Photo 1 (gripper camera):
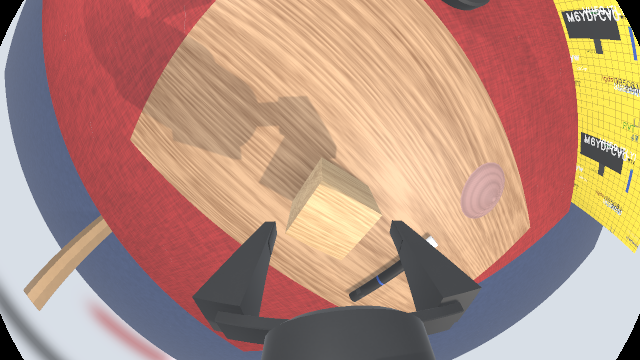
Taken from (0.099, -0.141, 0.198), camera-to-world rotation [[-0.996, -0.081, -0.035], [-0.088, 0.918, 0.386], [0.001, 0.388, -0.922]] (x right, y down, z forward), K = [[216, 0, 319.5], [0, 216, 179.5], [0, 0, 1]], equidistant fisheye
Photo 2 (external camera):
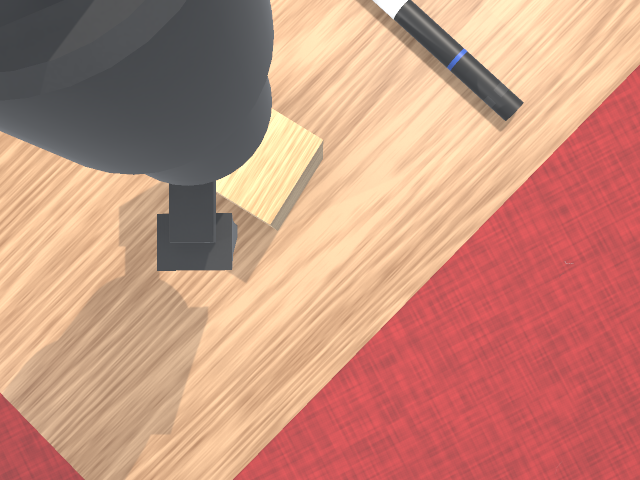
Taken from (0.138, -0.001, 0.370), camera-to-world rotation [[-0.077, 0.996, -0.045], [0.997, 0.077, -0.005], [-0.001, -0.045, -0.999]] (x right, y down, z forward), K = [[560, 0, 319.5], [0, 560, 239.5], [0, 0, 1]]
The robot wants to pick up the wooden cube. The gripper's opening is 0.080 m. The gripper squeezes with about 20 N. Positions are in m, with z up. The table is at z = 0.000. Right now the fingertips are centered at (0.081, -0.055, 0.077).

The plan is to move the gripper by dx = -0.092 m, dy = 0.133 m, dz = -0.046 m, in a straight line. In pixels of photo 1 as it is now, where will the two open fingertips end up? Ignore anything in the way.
(359, 295) and (417, 288)

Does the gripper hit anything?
No

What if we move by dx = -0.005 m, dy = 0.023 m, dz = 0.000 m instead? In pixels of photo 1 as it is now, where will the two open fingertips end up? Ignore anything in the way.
(284, 252) and (389, 250)

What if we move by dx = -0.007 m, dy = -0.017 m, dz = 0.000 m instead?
(286, 207) and (405, 206)

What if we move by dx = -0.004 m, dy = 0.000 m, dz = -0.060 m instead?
(291, 190) and (376, 190)

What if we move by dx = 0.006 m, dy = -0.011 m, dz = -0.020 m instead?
(272, 198) and (378, 198)
